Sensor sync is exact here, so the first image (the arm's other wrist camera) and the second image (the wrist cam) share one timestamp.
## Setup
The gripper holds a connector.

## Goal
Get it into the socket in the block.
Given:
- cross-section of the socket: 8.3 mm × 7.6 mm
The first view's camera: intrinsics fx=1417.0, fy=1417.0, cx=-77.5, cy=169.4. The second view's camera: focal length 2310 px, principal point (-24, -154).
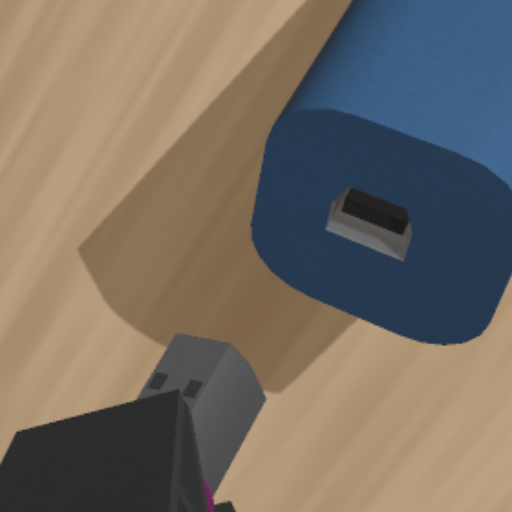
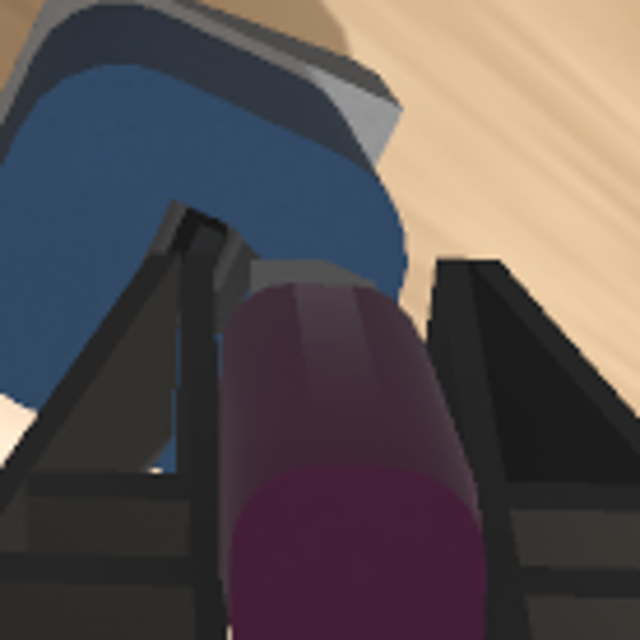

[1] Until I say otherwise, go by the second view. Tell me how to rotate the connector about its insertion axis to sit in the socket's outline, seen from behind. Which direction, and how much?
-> Clockwise, 24 degrees
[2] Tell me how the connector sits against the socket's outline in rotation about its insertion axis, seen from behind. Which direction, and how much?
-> Counterclockwise, 24 degrees
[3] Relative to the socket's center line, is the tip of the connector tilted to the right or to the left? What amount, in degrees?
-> 3 degrees right
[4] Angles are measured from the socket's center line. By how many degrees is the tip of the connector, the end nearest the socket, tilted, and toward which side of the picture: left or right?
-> 3° to the right
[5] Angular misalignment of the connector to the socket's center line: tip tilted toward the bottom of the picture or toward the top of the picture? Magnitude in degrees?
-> 2 degrees down
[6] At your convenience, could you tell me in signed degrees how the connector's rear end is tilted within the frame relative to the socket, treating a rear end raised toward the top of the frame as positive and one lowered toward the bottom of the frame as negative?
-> +2°
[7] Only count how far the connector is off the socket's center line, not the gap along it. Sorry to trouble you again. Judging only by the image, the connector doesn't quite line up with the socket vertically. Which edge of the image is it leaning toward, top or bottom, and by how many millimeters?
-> Top, 3.3 mm
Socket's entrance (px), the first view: (370, 221)
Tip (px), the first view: (216, 362)
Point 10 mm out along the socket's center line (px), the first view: (332, 291)
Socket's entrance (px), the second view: (196, 273)
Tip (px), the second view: (311, 326)
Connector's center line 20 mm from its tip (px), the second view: (327, 420)
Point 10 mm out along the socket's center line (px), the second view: (202, 310)
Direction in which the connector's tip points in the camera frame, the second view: [0.10, -0.03, 0.99]
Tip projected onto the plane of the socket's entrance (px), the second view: (279, 228)
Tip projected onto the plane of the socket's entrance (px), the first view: (325, 176)
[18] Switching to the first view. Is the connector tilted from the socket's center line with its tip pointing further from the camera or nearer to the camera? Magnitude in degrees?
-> 3 degrees nearer
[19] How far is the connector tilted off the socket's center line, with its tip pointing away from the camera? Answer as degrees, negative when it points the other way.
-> -3
